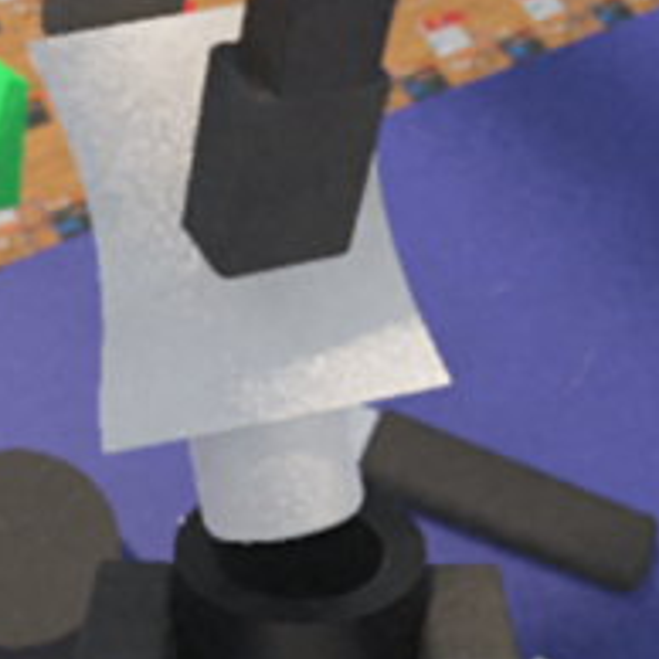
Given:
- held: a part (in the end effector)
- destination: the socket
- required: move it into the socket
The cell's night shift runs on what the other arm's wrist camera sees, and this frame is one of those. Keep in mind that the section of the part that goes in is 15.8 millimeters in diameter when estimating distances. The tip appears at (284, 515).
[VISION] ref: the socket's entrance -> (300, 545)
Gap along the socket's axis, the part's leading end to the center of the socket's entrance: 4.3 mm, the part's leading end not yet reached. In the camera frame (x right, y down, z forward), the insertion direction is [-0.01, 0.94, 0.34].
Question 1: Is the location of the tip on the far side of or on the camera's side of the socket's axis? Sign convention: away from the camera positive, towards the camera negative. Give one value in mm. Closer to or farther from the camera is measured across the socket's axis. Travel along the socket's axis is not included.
-1
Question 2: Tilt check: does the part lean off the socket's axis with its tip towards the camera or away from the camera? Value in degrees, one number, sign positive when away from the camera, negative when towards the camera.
-18
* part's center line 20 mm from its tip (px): (248, 319)
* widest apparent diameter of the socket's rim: 170 px
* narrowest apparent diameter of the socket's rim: 97 px
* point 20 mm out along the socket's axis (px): (305, 372)
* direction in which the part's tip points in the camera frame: [0.18, 0.98, 0.03]
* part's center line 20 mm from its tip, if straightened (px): (288, 335)
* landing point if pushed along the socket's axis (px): (283, 550)
